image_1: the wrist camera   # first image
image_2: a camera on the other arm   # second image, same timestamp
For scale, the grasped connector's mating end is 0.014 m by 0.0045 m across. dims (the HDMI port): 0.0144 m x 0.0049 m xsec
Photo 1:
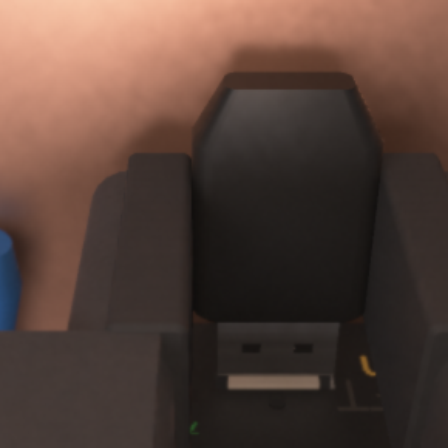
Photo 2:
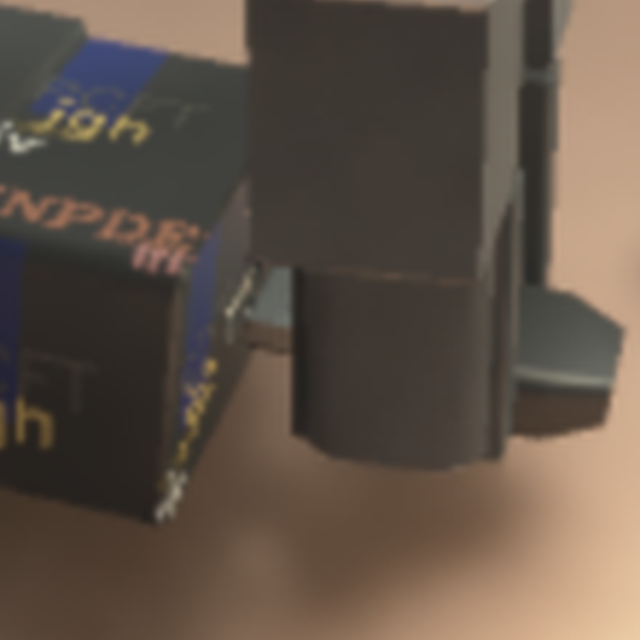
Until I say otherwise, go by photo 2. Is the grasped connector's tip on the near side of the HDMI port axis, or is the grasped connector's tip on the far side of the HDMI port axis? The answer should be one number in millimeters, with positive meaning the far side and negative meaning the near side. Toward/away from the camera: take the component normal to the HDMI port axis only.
0
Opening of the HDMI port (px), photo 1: x=273, y=375
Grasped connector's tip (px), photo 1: x=274, y=364
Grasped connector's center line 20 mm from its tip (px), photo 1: x=281, y=223
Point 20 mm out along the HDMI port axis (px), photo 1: x=281, y=235
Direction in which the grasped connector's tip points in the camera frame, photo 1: [0.00, 0.86, 0.50]
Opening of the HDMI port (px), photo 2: x=245, y=300
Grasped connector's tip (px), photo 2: x=260, y=304
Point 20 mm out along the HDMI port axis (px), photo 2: x=438, y=340
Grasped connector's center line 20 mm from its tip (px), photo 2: x=453, y=344
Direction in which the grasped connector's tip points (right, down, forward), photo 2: [-0.96, -0.18, 0.22]
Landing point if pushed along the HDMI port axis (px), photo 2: x=245, y=300
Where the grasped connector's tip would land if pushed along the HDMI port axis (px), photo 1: x=273, y=374
